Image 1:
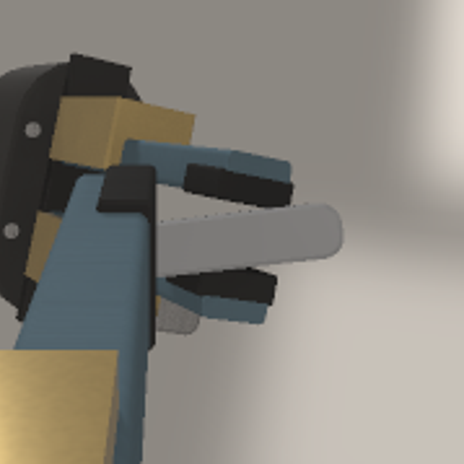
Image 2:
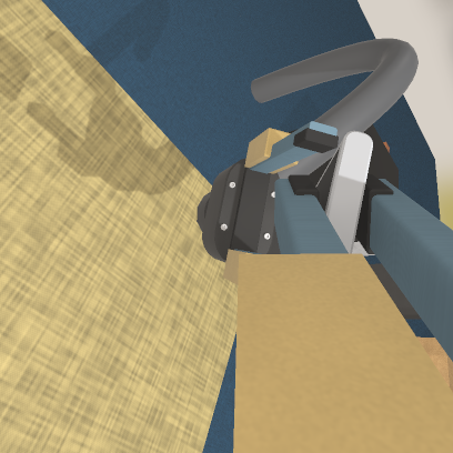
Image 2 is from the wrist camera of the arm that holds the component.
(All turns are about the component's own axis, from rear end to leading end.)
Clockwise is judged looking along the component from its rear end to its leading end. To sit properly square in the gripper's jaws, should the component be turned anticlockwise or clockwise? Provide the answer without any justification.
anticlockwise

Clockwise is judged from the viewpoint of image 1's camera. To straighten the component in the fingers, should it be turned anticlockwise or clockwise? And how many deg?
17.6° clockwise

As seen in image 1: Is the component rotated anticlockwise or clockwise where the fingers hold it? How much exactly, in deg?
17.6° anticlockwise

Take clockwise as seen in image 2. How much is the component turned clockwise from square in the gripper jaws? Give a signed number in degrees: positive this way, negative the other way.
17.6
